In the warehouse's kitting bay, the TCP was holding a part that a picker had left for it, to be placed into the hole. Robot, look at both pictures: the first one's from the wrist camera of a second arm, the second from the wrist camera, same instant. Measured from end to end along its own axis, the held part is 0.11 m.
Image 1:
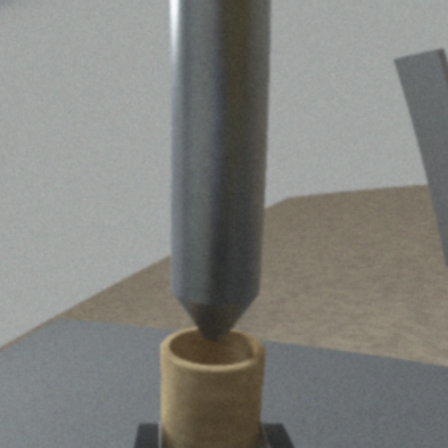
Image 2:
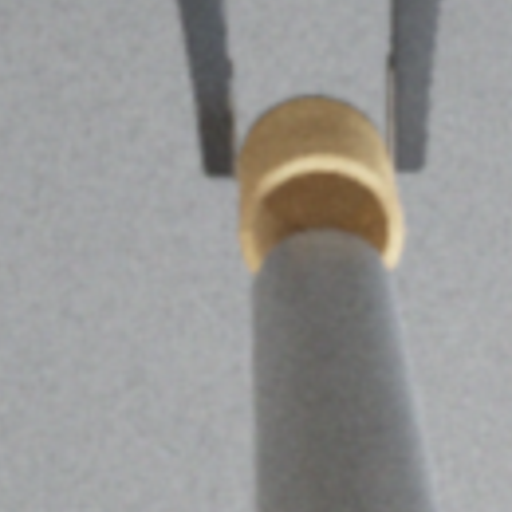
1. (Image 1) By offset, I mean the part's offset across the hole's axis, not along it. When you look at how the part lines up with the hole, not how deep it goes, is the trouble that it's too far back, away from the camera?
Yes
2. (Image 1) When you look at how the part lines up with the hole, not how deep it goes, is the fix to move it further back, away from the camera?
No
